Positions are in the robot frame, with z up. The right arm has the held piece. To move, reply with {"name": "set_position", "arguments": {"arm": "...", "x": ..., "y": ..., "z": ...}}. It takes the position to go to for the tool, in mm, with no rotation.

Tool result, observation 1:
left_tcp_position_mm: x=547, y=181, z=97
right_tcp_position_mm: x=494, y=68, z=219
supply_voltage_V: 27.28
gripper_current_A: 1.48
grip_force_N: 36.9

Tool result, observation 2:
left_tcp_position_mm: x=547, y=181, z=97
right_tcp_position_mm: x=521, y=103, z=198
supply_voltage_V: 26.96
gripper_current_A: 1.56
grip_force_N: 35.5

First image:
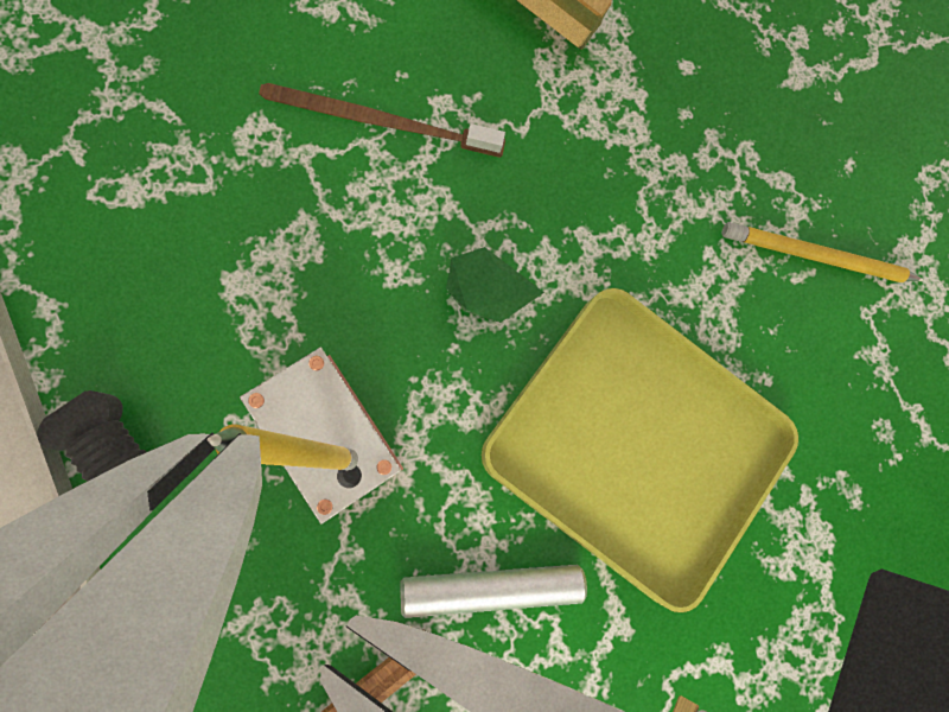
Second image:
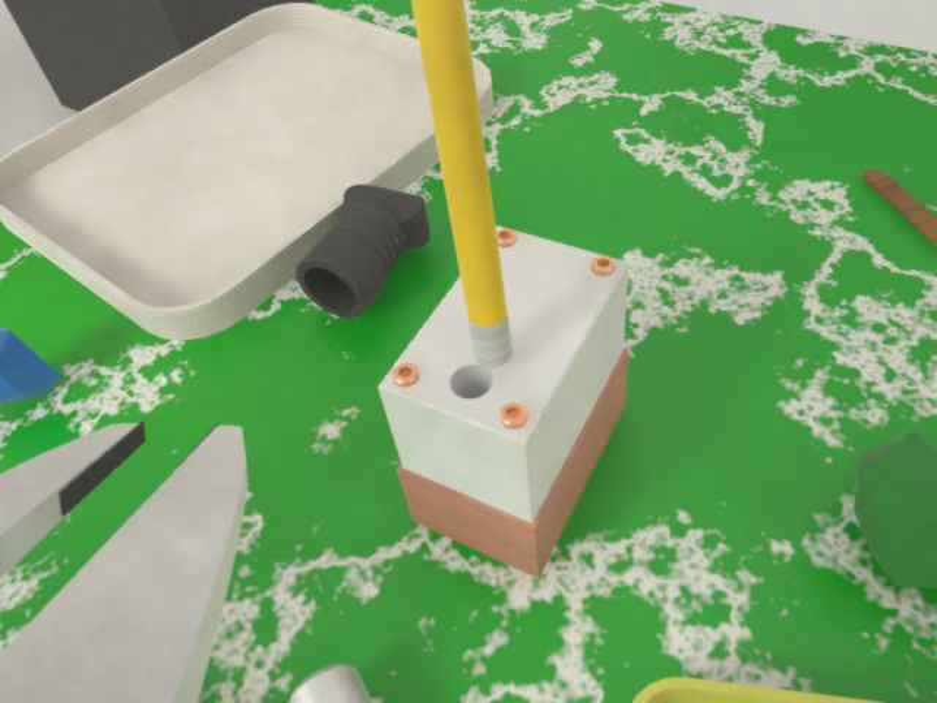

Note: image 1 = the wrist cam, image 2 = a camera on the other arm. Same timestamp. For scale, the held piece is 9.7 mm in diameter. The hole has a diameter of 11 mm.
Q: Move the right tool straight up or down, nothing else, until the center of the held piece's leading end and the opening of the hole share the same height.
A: {"name": "set_position", "arguments": {"arm": "right", "x": 521, "y": 103, "z": 194}}
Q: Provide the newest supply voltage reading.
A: 26.96 V
